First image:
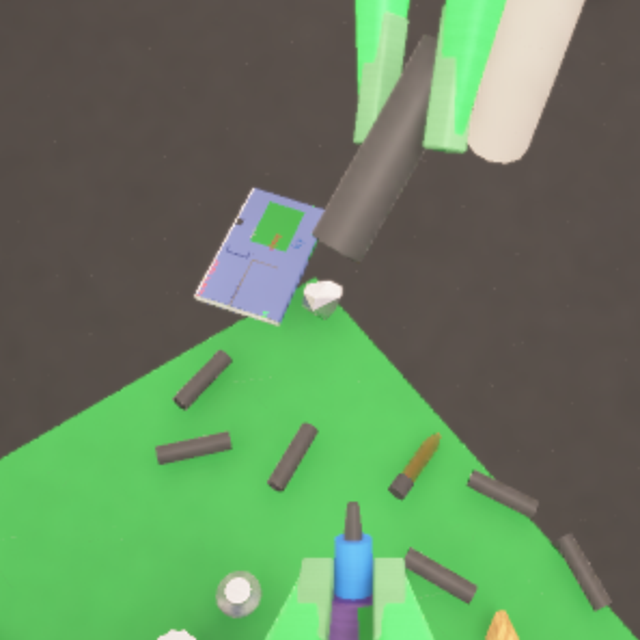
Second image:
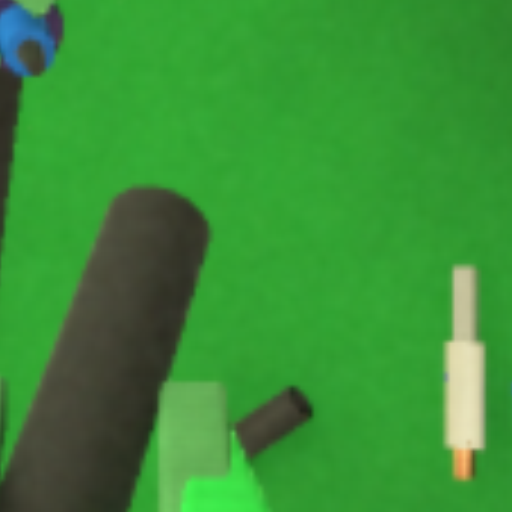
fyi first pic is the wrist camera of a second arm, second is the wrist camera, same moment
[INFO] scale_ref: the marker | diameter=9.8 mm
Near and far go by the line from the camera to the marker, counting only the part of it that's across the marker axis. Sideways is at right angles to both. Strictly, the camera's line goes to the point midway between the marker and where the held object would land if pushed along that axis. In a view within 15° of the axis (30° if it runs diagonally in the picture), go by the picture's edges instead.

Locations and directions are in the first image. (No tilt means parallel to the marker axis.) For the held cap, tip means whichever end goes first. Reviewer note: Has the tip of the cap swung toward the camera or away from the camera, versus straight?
The tip has swung 8° away from the camera.
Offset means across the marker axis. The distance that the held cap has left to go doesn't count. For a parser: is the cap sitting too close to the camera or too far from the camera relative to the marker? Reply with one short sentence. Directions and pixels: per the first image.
It is too far from the camera.
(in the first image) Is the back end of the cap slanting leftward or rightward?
It slants rightward.
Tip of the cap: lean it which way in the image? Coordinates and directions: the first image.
Right
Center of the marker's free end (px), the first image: (352, 503)
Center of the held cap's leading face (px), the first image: (335, 248)
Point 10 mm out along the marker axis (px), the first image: (352, 462)
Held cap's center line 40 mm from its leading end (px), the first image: (420, 100)
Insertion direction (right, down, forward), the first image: [0.01, 1.00, 0.07]
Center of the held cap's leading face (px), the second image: (158, 225)
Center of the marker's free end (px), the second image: (36, 67)
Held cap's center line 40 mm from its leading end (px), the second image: (72, 475)
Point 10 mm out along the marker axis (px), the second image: (45, 87)
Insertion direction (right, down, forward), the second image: [-0.15, -0.23, 0.96]
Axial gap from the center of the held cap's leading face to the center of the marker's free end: 61 mm
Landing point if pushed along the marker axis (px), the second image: (81, 74)
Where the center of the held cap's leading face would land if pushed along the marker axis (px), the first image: (338, 495)
